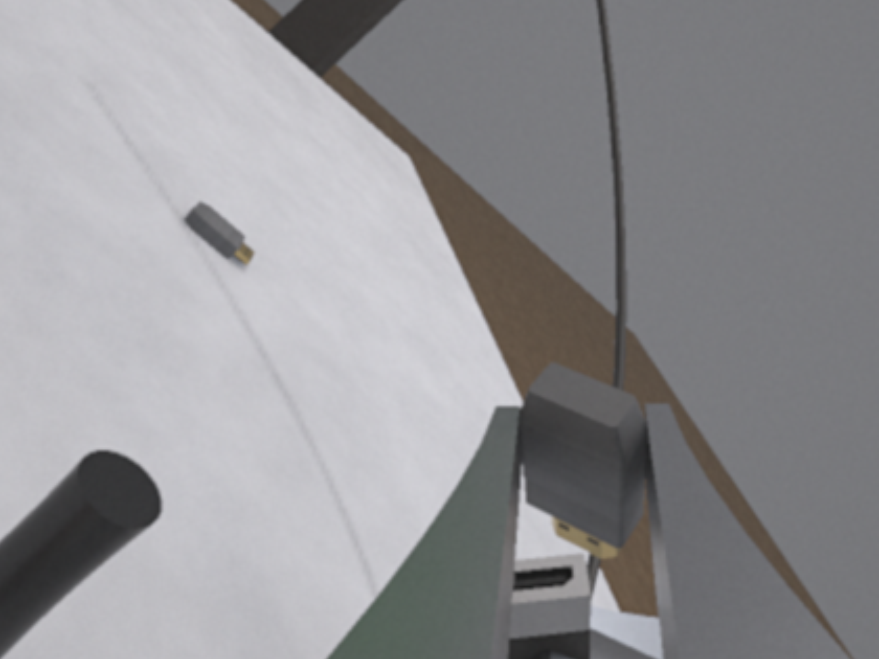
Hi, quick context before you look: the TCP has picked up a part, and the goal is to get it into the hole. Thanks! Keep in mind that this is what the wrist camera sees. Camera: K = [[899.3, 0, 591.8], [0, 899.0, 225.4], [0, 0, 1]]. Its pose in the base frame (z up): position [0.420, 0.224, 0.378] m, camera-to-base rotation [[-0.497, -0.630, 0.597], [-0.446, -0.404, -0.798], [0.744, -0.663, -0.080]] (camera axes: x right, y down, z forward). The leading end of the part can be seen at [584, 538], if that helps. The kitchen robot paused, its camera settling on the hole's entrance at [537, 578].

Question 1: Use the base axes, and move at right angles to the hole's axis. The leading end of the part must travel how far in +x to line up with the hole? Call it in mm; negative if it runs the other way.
+7
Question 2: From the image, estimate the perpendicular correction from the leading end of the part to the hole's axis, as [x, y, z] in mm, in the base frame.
[7.3, 2.5, -6.0]
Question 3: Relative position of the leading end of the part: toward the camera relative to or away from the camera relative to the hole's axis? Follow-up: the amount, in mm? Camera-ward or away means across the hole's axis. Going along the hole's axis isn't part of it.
Toward, 4 mm
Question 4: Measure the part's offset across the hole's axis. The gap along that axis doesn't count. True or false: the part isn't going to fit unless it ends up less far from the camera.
False
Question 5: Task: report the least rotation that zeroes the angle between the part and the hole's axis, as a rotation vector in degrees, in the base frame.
[4, 3, -5]
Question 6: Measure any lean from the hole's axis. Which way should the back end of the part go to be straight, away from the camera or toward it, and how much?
Away from the camera, 7 degrees.
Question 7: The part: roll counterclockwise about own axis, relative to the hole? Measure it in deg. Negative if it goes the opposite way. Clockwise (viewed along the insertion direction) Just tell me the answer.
-38
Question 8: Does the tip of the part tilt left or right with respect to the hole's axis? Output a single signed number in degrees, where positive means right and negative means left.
+1
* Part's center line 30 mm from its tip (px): [582, 429]
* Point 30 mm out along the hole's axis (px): [534, 464]
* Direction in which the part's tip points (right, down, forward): [0.01, 0.81, 0.59]
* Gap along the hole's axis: 15 mm
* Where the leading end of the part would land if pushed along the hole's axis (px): [584, 592]
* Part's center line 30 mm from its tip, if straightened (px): [585, 413]
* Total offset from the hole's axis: 10 mm
